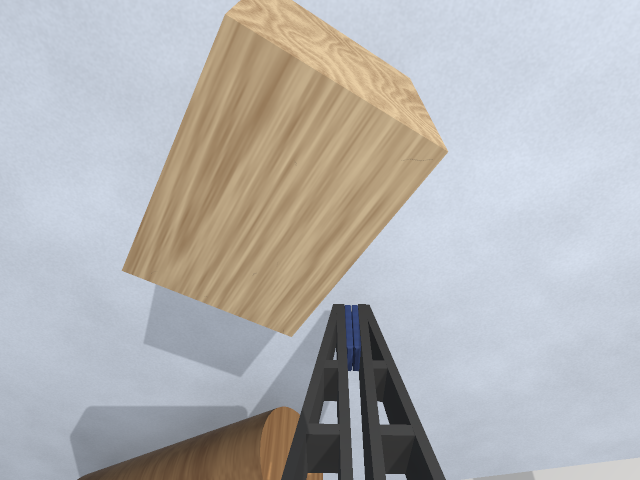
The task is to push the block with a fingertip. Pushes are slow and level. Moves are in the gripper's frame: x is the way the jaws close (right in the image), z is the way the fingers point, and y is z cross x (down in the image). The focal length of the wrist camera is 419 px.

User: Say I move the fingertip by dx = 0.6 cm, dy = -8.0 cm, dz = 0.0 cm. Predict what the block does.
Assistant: It slides, and turns counterclockwise by about 20° (seen from above).

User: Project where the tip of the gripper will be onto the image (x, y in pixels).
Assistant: [393, 47]

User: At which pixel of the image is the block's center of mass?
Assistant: [277, 166]

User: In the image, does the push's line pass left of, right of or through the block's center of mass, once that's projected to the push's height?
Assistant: Right of it

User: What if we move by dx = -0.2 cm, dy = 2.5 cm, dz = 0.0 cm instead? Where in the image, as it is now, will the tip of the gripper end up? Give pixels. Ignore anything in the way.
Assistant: [342, 365]

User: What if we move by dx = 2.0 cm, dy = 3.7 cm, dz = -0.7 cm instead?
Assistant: [402, 403]
